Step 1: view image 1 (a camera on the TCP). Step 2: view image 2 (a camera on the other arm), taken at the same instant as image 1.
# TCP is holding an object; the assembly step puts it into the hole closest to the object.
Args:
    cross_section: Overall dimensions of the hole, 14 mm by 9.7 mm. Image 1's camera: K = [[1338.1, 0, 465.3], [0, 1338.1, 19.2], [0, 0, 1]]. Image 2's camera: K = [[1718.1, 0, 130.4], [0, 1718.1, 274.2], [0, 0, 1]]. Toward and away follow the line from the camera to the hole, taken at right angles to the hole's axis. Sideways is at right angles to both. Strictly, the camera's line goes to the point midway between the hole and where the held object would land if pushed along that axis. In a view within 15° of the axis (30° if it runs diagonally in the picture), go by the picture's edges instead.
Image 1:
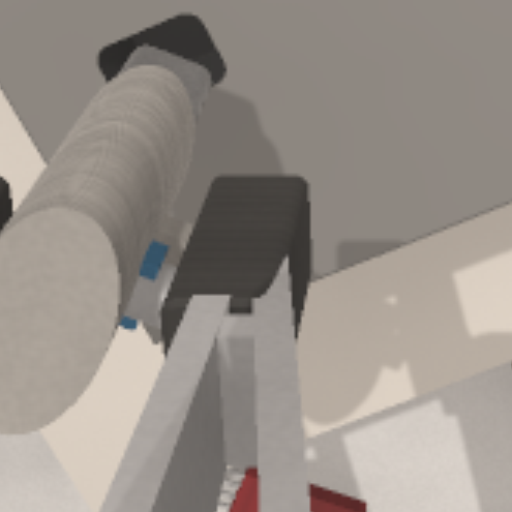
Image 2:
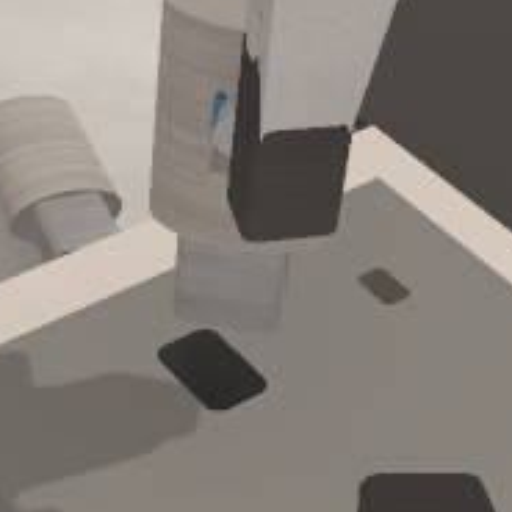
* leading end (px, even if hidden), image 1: (157, 106)
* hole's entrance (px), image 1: (161, 65)
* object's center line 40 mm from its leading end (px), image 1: (50, 297)
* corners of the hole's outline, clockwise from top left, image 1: (90, 52), (195, 7), (232, 77), (129, 121)
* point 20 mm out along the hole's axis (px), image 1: (121, 133)
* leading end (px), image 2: (228, 304)
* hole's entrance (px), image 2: (211, 369)
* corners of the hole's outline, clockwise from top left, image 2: (150, 351), (208, 324), (273, 387), (214, 416)
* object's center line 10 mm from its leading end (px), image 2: (235, 243)
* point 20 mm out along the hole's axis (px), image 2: (223, 254)
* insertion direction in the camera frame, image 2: [-0.04, 0.75, 0.66]
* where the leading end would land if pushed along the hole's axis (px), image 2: (219, 382)
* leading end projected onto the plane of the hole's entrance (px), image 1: (183, 61)

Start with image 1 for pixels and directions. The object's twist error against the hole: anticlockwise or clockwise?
The twist error is anticlockwise.

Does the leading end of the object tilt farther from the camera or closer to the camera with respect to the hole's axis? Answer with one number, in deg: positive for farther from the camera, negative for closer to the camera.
0.0

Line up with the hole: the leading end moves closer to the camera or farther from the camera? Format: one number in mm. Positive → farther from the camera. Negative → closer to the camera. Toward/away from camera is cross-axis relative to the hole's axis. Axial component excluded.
1.8

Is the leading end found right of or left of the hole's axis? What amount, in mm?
right, 1.9 mm

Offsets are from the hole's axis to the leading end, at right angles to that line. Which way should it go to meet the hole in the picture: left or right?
Left

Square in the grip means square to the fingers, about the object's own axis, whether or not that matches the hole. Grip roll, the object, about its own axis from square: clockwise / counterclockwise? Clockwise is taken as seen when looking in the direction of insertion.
clockwise

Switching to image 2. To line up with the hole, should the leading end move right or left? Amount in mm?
left, 1.3 mm

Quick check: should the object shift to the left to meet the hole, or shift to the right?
It should shift to the left.

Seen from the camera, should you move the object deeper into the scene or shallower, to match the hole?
Deeper

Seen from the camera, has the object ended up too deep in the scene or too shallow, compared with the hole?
Too shallow
